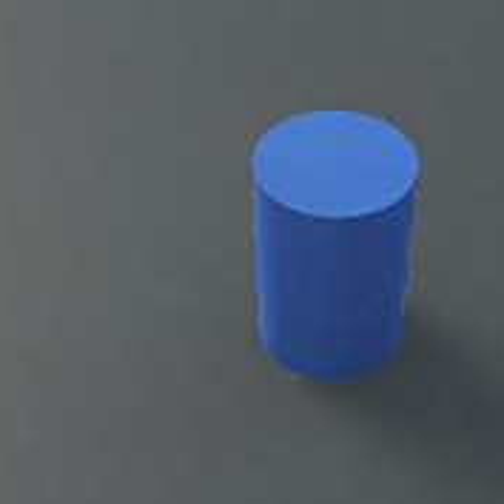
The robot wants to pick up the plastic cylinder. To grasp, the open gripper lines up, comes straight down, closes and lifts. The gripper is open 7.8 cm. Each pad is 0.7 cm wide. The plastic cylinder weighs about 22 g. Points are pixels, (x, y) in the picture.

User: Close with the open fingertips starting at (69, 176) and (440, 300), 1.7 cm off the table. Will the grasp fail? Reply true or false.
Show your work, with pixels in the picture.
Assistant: Way in: clear.
The fingers overlap it by 2.4 cm from their tips.
Width at the pads: 2.7 cm
Once gripped, the pads press on it head-on.
Weight: about 22 g
Center of mass: (332, 249), 0.0 cm horizontally from the middle of where it's gripped
The pads can hold that.
Answer: false
